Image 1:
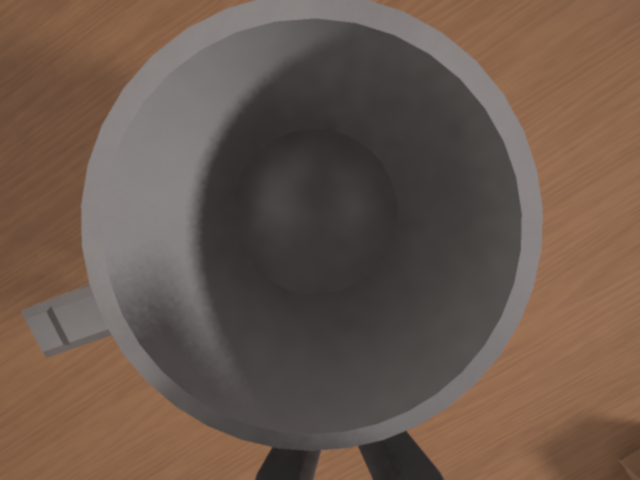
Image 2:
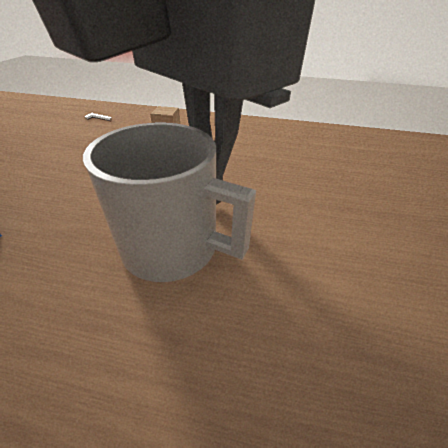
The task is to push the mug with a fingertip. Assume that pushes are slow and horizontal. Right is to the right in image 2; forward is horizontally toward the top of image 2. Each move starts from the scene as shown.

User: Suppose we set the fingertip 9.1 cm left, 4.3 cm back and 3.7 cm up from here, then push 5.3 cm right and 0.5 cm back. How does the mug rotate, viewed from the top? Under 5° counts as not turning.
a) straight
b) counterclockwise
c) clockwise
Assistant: a

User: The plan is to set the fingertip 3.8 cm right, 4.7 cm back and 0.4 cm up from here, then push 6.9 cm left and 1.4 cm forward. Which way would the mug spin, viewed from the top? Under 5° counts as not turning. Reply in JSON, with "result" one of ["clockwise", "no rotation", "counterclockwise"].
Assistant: {"result": "counterclockwise"}

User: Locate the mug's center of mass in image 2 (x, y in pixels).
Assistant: [170, 211]
